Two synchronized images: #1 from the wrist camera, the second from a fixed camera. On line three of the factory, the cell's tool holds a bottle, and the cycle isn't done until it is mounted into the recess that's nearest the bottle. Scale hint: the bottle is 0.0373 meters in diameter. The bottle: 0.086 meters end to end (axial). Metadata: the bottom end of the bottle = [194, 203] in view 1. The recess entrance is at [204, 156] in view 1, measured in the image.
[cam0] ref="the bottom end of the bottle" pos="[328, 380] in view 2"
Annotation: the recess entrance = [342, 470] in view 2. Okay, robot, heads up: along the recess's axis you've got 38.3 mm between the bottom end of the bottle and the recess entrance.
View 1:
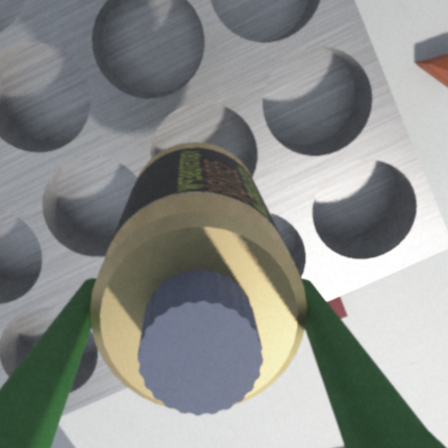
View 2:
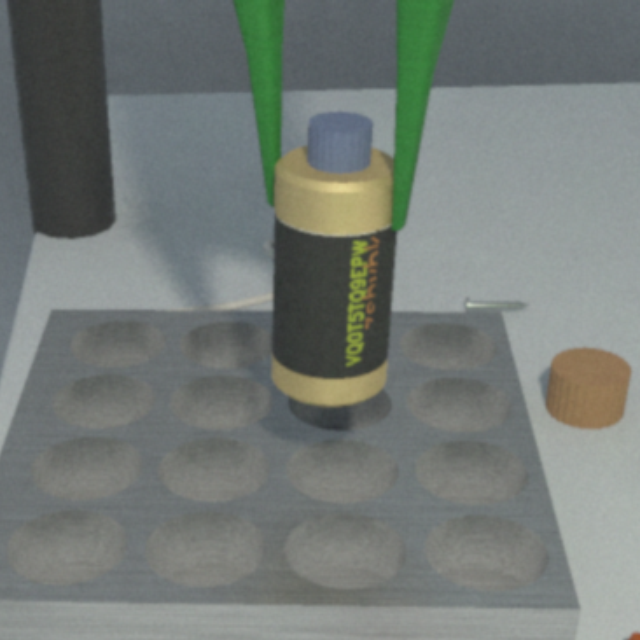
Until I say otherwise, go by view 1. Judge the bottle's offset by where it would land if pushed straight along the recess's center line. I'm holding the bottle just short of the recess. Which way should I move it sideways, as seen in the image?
Right.
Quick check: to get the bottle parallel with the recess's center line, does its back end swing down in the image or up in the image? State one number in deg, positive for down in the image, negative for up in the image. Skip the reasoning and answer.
1
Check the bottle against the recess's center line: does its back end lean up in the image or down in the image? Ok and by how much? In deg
up, 1 deg
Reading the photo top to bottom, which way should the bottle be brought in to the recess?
Toward the top
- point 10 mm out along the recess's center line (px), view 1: [204, 162]
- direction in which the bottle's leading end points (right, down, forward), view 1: [-0.02, -0.21, 0.98]
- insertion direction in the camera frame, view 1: [-0.01, -0.23, 0.97]
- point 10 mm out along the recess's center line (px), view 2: [343, 446]
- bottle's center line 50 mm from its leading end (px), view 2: [335, 237]
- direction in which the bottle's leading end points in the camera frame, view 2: [-0.01, 0.82, 0.57]
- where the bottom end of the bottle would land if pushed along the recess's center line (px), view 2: [326, 476]
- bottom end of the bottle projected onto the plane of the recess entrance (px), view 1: [194, 172]
